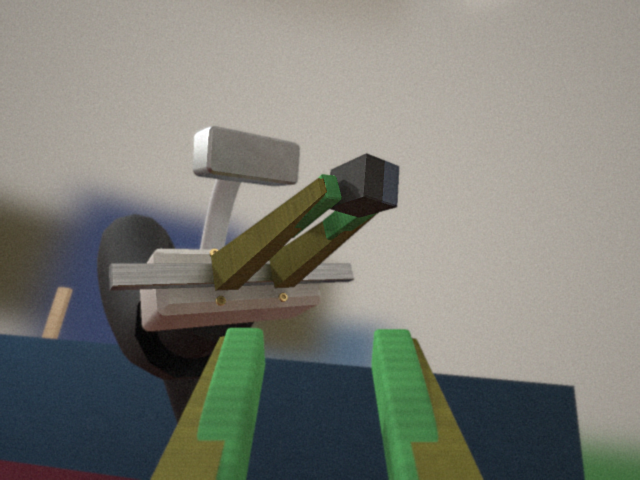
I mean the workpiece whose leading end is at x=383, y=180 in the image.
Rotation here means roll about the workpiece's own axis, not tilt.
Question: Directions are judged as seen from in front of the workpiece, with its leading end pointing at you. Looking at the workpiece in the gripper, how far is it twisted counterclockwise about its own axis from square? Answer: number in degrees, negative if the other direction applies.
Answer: -9
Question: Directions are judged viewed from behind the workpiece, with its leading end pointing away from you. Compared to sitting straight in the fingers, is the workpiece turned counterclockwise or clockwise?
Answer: Counterclockwise
